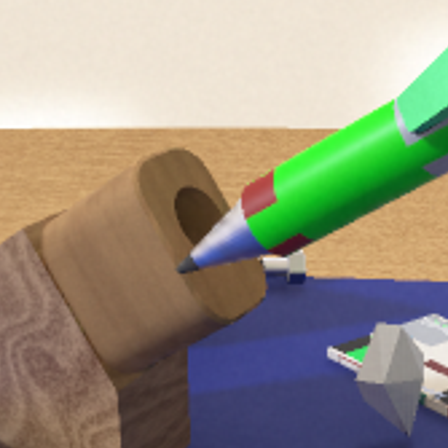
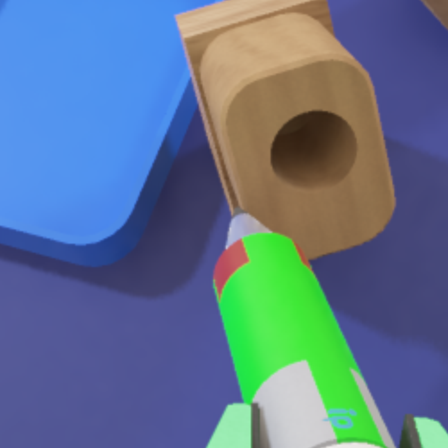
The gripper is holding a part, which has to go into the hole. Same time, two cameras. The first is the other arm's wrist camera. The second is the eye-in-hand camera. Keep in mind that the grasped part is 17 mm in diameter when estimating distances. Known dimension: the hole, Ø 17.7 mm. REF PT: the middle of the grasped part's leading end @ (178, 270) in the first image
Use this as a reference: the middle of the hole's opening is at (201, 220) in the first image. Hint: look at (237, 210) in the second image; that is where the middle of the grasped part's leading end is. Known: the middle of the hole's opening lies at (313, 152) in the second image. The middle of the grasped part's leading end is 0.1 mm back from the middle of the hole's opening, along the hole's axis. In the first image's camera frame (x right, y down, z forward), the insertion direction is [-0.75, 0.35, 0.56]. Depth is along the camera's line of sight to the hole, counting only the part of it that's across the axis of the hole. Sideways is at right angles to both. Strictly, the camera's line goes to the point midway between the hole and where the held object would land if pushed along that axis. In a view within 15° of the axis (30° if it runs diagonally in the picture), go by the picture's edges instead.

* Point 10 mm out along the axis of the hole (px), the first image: (233, 201)
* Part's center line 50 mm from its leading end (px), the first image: (361, 168)
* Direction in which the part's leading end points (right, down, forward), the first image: [-0.75, 0.35, 0.56]
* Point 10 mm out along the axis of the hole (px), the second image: (326, 172)
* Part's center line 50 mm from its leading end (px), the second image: (289, 353)
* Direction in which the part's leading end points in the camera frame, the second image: [-0.13, -0.40, 0.91]
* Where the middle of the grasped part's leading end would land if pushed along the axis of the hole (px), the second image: (237, 210)
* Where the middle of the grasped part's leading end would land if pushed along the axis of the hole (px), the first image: (178, 270)
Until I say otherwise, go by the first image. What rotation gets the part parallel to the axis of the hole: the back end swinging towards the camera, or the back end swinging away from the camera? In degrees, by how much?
0 degrees
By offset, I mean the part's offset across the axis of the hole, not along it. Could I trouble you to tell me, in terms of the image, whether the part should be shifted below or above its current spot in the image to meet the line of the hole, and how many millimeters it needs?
Above, 7.2 mm
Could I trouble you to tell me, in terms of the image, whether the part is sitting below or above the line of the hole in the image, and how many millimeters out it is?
Below, 7.2 mm
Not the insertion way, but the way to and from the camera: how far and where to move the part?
17.8 mm farther from the camera
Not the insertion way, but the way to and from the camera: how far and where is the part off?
17.8 mm too close to the camera
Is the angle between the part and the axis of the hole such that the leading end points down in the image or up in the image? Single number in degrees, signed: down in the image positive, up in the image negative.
0
